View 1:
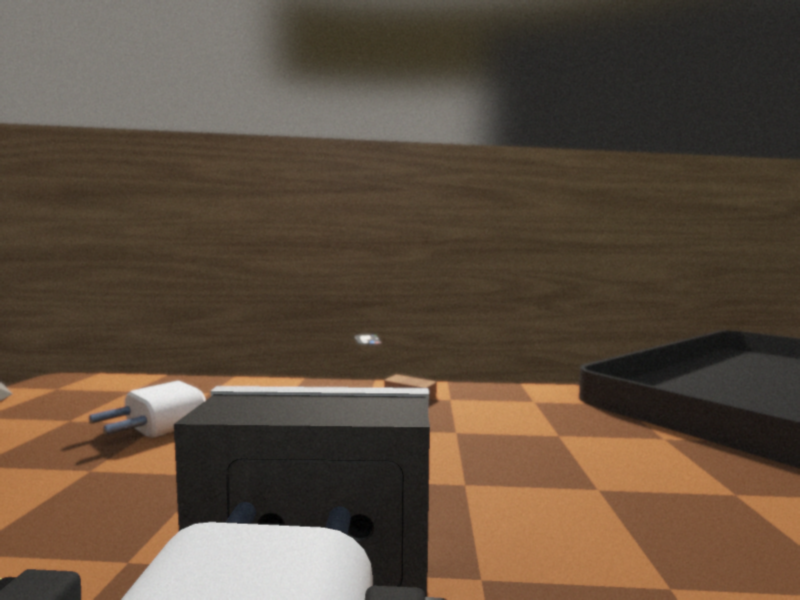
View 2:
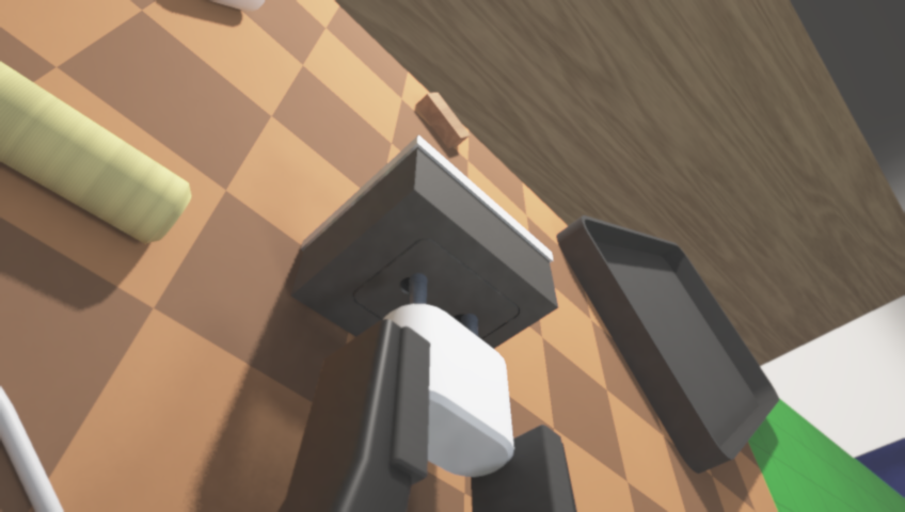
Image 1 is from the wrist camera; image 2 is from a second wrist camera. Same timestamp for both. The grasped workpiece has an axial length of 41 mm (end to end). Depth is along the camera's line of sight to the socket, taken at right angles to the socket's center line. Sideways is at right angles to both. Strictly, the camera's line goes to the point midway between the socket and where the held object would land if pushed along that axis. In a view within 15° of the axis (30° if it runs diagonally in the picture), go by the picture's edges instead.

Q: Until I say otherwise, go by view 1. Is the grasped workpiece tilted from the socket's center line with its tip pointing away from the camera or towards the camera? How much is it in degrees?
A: 0 deg
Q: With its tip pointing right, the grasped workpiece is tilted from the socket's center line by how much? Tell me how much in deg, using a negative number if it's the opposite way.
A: 0
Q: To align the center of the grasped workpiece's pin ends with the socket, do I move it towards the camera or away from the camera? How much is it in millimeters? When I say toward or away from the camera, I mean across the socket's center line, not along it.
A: away, 5 mm
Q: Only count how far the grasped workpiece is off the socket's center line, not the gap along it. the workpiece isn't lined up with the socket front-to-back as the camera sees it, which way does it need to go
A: back, away from the camera
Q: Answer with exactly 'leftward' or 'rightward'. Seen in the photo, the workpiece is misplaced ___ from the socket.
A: leftward
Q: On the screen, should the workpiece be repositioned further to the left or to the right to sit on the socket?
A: It should be repositioned further to the right.
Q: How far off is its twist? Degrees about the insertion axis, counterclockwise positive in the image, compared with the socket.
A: -2
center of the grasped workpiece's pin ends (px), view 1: (293, 513)
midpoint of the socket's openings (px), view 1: (315, 527)
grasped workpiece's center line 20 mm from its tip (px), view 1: (261, 587)
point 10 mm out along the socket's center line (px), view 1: (305, 559)
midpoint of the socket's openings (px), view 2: (437, 304)
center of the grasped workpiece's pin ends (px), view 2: (444, 298)
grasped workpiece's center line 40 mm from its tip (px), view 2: (443, 434)
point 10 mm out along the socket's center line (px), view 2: (436, 331)
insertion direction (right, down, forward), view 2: [-0.01, -0.64, 0.77]
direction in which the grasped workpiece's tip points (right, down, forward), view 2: [-0.01, -0.64, 0.77]
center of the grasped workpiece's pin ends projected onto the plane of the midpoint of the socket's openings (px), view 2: (444, 285)
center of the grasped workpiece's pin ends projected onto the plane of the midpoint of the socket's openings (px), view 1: (299, 499)
